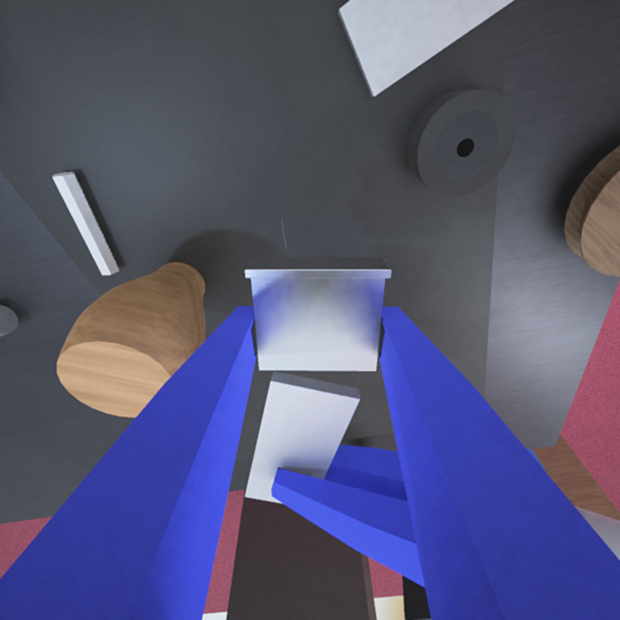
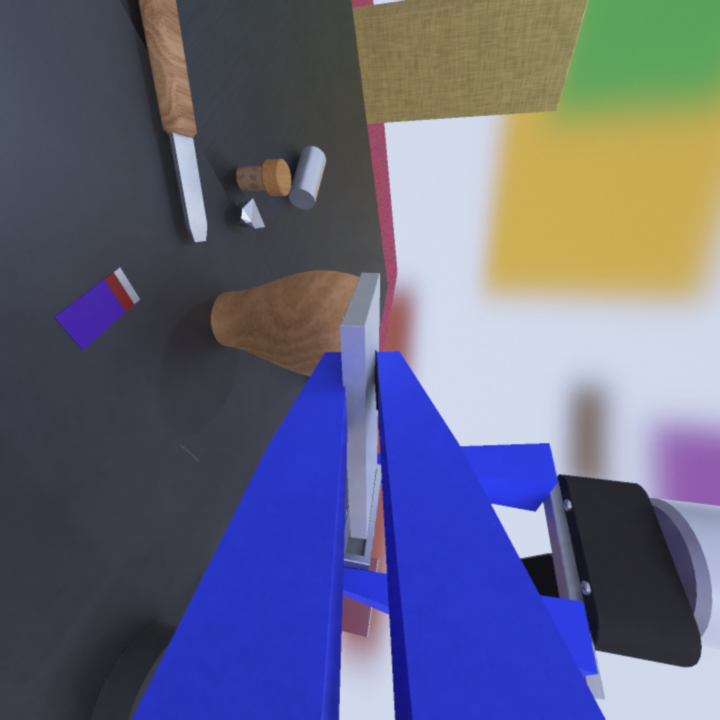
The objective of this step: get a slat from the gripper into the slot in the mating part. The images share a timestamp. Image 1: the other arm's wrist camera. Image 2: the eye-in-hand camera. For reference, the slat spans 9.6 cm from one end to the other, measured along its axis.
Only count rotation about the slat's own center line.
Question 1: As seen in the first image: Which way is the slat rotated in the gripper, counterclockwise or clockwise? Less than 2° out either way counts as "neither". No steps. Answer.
counterclockwise
